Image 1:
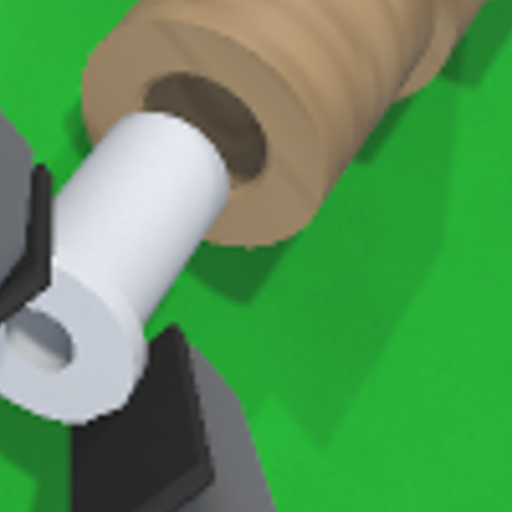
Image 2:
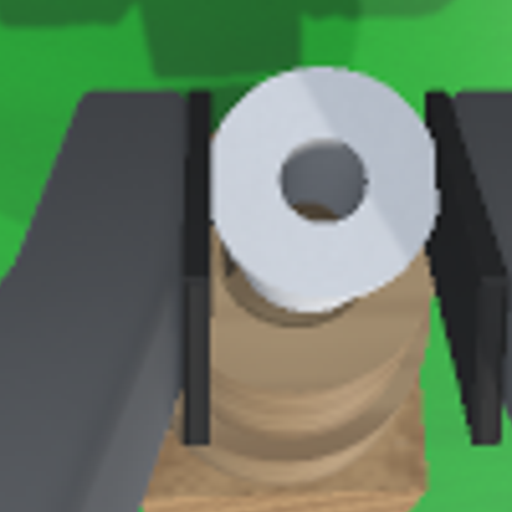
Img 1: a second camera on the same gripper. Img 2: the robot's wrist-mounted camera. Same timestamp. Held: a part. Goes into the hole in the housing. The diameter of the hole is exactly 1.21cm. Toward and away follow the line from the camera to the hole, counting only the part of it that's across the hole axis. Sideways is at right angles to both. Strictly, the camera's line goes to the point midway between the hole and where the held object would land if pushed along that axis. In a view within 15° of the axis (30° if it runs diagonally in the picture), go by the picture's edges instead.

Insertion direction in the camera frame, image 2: [0.00, 0.36, 0.93]
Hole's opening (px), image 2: [294, 247]
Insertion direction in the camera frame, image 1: [0.50, -0.52, 0.69]
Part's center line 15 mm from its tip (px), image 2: [317, 202]
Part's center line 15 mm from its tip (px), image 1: [86, 276]
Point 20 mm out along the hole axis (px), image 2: [305, 180]
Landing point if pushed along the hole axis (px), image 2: [304, 258]
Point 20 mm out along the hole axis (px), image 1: [86, 278]
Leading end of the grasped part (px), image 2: [308, 238]
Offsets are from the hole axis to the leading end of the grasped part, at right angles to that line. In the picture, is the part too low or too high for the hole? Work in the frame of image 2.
It's too low in the picture.
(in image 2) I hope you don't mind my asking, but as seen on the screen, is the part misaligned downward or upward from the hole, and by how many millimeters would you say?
Downward, 1 mm
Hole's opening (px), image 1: [199, 136]
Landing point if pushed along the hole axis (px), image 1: [200, 126]
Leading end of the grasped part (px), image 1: [165, 170]
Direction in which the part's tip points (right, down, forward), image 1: [0.45, -0.49, 0.75]
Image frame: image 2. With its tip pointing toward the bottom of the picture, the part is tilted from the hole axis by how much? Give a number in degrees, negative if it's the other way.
-5
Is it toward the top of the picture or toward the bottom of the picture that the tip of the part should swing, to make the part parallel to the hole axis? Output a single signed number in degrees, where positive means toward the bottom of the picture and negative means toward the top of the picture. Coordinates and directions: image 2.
+5
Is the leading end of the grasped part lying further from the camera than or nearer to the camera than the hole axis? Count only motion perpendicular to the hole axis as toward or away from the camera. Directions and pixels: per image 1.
Nearer
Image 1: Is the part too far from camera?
No
